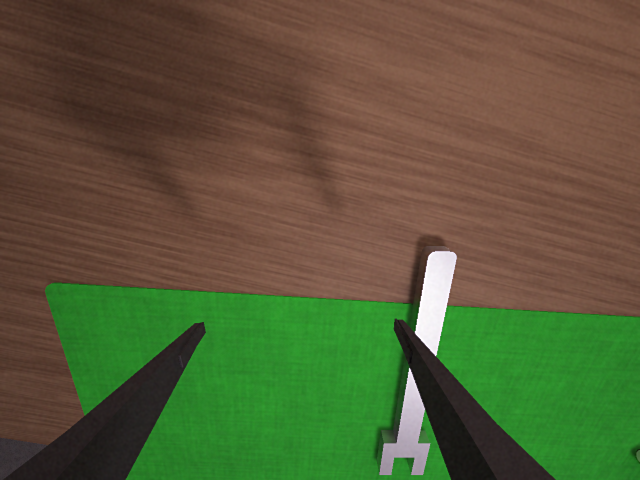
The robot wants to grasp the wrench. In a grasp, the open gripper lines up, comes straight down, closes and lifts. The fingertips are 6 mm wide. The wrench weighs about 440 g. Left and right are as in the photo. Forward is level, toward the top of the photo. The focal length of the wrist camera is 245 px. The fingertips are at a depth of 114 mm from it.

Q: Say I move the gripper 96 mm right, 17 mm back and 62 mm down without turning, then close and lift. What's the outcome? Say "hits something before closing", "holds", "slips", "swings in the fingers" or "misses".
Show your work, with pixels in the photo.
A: Open fingertips: (377, 290) and (498, 288)
Their height above the table: 5 mm
Way in: clear.
The fingers overlap it by 6 mm from their tips.
Width at the pads: 18 mm
Once gripped, the pads press on it head-on.
Weight: about 440 g
Center of mass: (414, 387), 93 mm horizontally from the middle of where it's gripped
That's more twist than the pads can resist.
Answer: swings in the fingers

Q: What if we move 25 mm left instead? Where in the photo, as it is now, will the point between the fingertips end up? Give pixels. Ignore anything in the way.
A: (246, 325)

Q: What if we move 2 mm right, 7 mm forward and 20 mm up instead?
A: (299, 345)

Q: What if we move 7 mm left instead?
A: (283, 325)

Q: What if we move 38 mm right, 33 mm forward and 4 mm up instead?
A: (389, 262)

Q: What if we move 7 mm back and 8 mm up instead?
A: (298, 350)

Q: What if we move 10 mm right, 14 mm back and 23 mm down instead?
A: (319, 319)

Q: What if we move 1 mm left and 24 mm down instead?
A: (300, 298)
